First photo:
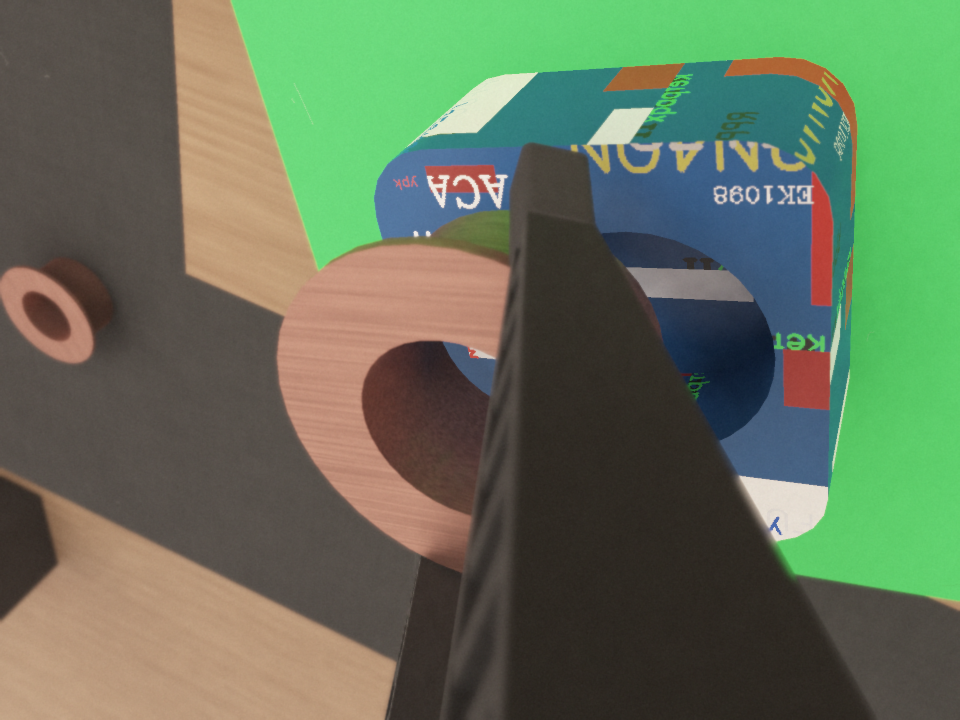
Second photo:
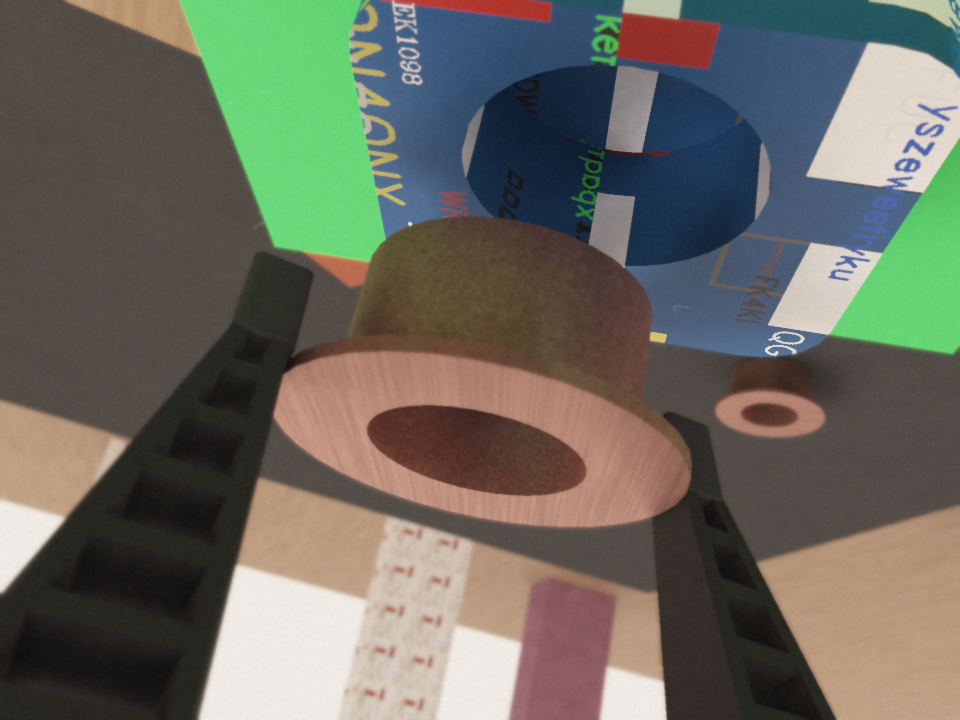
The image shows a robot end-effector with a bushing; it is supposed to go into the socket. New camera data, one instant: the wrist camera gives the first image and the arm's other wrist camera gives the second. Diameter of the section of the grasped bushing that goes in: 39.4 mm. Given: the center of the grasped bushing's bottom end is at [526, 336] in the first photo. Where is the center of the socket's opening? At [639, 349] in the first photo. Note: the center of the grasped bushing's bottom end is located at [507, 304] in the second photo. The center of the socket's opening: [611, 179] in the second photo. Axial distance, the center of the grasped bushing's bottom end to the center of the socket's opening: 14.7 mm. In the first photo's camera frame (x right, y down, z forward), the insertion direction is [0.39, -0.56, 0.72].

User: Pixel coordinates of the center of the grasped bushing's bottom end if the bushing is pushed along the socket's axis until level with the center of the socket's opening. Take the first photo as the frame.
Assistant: [560, 283]
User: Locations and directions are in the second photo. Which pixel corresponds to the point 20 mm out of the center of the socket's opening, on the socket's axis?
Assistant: [589, 308]
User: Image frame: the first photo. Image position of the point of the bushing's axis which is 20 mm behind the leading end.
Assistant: [469, 423]
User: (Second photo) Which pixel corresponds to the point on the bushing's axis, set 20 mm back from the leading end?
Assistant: [479, 436]
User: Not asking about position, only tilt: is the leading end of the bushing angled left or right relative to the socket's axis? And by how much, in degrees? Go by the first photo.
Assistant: 0°
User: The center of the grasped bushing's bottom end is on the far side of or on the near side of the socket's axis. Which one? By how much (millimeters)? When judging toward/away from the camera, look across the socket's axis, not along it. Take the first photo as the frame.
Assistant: Near side, 4 mm
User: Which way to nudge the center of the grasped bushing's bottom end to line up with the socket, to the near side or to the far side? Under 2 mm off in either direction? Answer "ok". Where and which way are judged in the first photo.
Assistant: Far side
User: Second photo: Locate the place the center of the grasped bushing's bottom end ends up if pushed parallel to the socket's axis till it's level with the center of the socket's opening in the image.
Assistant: [526, 217]
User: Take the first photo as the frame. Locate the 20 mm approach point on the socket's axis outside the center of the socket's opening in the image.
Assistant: [600, 429]
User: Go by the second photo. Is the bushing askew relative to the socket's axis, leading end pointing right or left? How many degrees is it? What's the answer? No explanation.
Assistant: 0°
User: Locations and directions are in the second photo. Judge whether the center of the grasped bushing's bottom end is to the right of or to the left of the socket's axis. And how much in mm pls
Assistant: Left, 11 mm
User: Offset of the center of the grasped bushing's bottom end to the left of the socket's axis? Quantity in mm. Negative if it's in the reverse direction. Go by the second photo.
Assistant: 11
